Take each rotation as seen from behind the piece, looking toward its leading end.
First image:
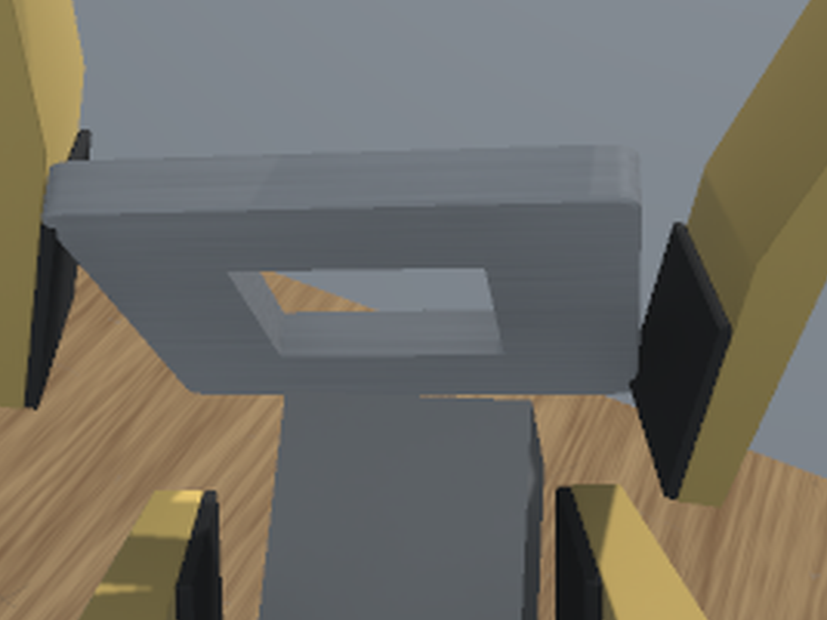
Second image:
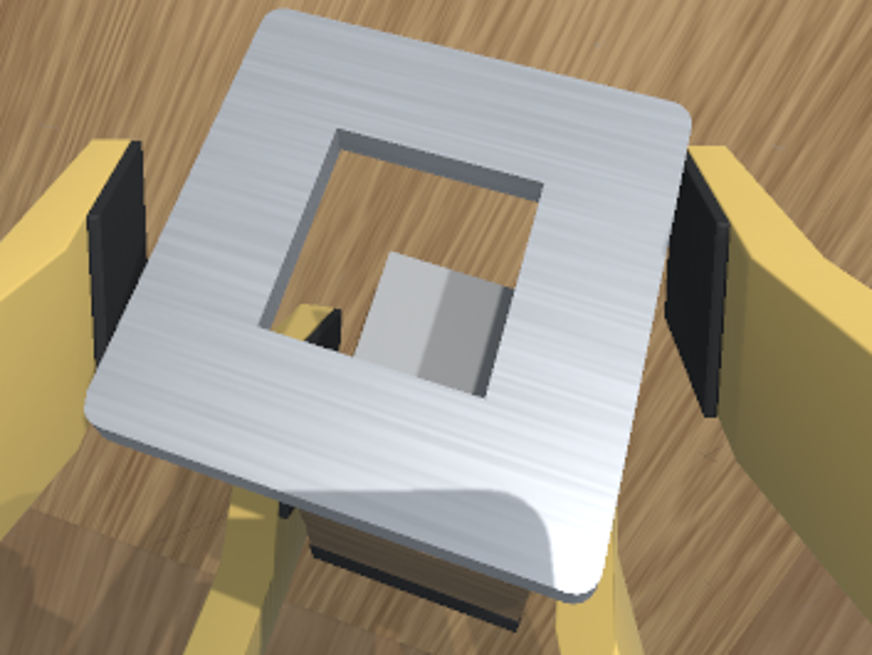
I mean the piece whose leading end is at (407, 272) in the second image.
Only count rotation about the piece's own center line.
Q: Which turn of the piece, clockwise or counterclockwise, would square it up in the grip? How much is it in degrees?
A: 18 deg counterclockwise
